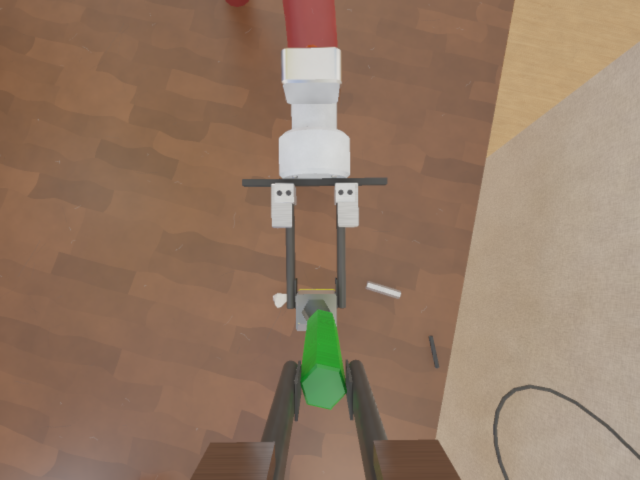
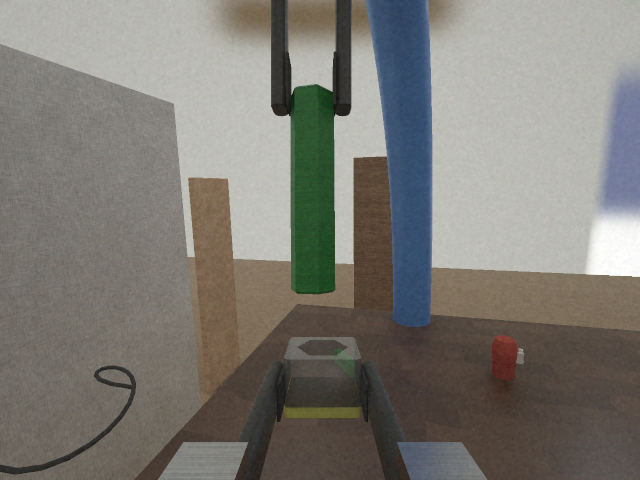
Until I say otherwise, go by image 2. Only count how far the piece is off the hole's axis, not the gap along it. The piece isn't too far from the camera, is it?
Yes, it is.
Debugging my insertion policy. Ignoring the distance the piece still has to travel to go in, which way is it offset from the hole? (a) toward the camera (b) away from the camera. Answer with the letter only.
b
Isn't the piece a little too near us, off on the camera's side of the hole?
No
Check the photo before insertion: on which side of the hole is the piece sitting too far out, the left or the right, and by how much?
The left, 5 mm
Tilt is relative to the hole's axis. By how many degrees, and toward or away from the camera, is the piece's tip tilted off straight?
2 degrees, toward the camera.
